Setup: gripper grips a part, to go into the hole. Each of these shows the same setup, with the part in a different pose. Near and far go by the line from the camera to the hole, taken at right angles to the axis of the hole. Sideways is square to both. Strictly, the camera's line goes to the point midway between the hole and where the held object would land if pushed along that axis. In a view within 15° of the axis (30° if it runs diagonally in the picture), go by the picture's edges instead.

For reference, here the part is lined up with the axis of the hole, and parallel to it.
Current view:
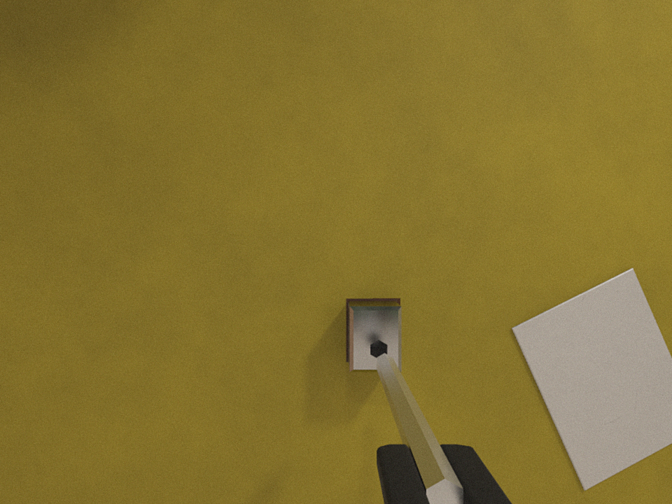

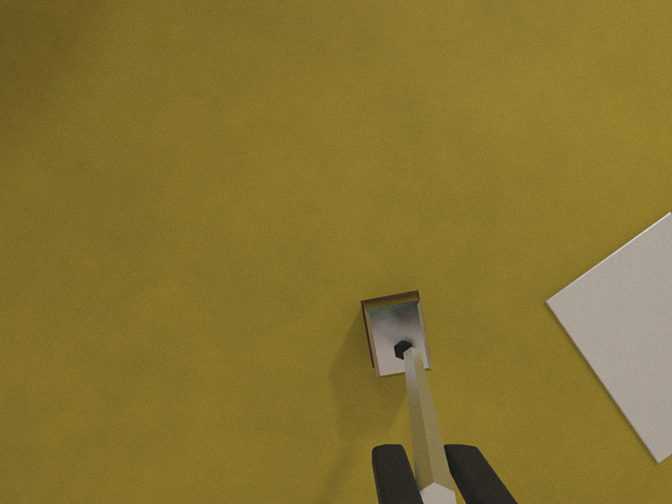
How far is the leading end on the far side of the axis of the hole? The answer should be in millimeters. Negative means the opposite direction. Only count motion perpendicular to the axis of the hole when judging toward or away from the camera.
1.3
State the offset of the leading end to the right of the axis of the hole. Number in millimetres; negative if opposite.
1.9
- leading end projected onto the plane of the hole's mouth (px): (409, 351)
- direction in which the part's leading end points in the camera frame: [0.15, -0.04, 0.99]

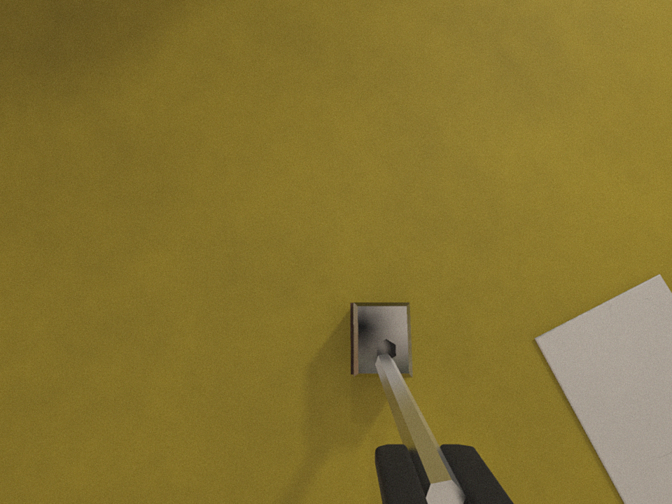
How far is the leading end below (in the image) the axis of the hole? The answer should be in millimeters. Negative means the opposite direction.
4.3
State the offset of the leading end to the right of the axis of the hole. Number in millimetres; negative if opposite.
-1.0
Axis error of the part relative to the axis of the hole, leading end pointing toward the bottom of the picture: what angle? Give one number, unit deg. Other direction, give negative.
-12
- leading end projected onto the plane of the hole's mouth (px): (384, 362)
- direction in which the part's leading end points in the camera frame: [0.00, 0.00, 1.00]

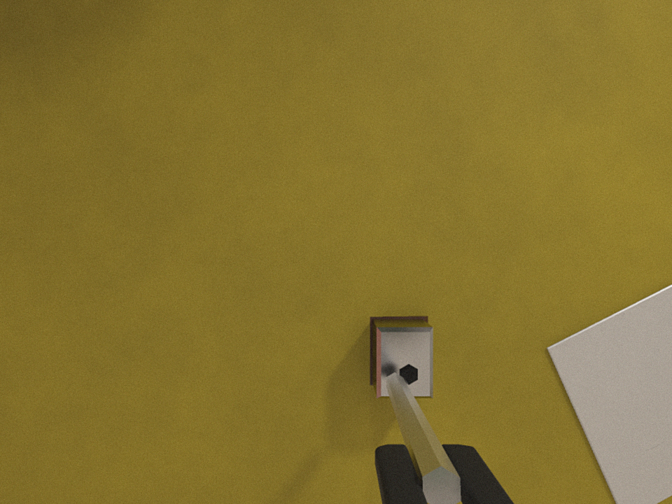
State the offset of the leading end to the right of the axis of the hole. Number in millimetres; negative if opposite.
-6.1
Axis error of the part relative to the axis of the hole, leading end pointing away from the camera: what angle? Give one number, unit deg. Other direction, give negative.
8
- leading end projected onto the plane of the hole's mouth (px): (391, 376)
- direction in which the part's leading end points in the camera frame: [0.06, 0.12, 0.99]

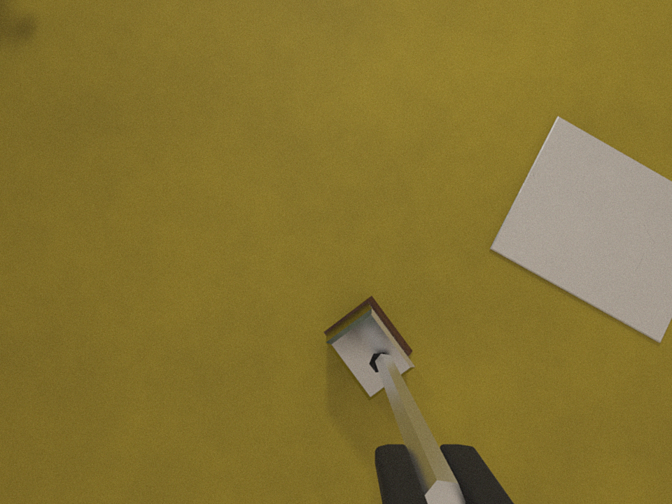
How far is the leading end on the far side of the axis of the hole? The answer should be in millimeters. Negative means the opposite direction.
-0.2
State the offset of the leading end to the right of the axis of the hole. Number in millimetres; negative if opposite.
1.6
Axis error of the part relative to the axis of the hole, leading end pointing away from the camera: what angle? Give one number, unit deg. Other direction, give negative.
0
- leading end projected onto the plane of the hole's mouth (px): (383, 360)
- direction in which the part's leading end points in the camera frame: [0.00, 0.00, 1.00]

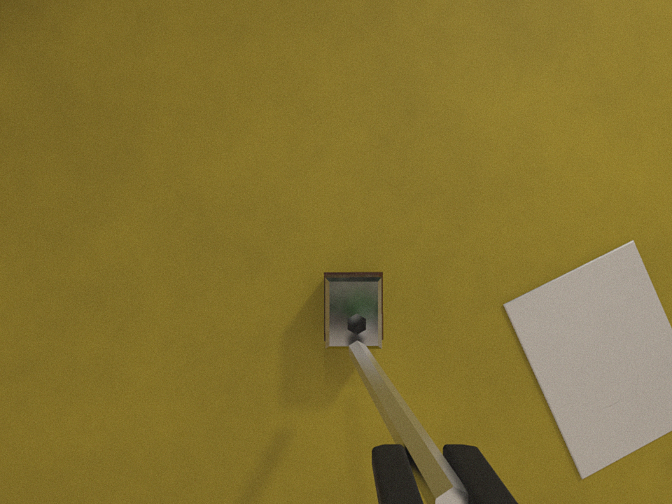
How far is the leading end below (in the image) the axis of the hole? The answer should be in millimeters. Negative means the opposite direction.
8.1
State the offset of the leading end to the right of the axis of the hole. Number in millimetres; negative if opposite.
-0.3
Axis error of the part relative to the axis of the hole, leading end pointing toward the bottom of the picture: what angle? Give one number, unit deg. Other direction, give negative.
-5
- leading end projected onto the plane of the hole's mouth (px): (356, 345)
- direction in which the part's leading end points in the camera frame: [-0.16, -0.08, 0.98]
